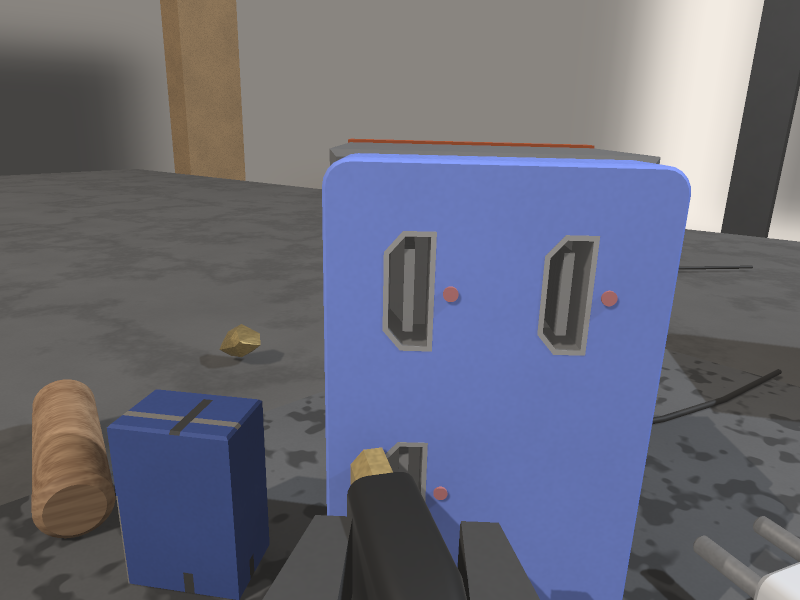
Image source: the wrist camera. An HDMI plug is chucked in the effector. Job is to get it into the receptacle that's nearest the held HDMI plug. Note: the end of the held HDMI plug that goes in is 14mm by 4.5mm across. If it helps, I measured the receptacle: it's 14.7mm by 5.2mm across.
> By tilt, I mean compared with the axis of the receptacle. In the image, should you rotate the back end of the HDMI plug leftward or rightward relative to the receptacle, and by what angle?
Leftward, 16°

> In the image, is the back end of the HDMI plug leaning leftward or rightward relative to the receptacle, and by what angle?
Rightward, 16°

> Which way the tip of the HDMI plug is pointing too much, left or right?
It points too much to the left.

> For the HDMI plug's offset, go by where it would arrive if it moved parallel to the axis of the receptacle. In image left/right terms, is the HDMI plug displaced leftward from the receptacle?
Yes

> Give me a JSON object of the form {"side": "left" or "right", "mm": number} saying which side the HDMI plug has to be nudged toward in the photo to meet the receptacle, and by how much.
{"side": "right", "mm": 5.3}
